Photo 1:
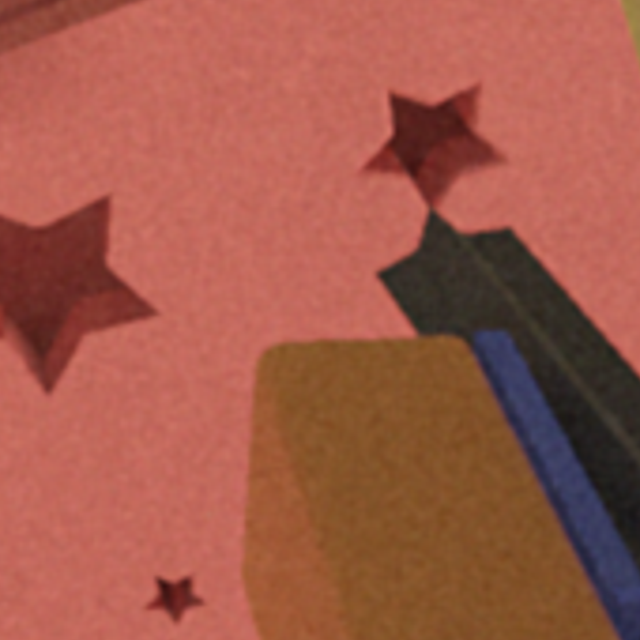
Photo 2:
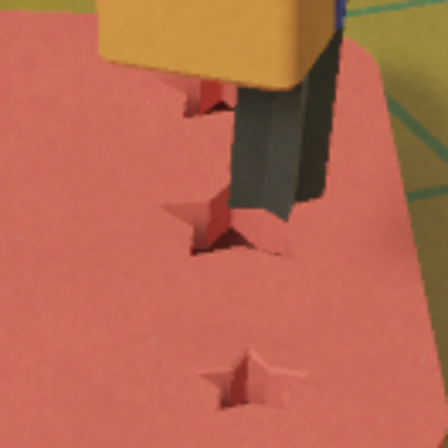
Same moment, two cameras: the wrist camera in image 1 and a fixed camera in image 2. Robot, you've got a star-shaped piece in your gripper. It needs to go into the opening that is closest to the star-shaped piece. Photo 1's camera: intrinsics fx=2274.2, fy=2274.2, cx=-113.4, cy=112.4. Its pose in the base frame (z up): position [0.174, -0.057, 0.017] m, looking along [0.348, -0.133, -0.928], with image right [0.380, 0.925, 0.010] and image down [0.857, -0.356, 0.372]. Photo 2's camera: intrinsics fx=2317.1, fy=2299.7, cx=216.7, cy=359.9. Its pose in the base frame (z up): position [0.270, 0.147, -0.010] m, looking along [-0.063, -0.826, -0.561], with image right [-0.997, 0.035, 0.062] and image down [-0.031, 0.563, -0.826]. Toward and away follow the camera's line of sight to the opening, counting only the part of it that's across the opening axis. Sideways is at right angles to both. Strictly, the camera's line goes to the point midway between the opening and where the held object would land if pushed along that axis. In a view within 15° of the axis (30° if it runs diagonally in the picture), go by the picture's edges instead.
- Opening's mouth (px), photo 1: (431, 145)
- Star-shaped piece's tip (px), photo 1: (446, 268)
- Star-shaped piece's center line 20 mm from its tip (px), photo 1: (551, 404)
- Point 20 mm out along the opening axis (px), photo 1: (500, 259)
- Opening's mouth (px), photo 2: (252, 382)
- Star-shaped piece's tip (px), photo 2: (270, 194)
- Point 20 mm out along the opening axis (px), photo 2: (266, 210)
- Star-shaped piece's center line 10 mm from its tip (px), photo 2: (279, 107)
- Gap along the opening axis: 2.0 cm
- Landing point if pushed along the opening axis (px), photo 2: (256, 362)
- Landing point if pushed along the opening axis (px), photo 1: (384, 154)
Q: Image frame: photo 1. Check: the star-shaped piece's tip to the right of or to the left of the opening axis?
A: Left
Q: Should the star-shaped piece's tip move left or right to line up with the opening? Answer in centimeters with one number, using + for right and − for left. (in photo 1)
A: +0.3
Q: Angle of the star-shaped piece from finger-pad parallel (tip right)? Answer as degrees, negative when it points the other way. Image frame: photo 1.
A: -3
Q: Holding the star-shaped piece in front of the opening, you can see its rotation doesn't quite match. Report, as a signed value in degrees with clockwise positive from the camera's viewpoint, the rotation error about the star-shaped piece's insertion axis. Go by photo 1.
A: +21 degrees
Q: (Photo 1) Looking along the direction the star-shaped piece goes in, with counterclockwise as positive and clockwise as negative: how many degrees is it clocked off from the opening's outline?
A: -21°
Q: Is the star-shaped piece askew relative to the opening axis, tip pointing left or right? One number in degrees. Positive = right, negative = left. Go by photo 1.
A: -4
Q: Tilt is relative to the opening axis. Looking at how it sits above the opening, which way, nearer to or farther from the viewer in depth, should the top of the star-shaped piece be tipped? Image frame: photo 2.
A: Away from the viewer
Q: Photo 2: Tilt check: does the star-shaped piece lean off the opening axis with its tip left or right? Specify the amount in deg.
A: 1° left
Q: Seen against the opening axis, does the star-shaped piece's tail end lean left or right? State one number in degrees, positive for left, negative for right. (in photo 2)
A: -1
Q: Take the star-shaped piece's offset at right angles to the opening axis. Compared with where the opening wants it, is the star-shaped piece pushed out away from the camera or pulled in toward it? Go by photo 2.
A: Pushed out
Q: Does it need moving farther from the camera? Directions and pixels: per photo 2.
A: No.
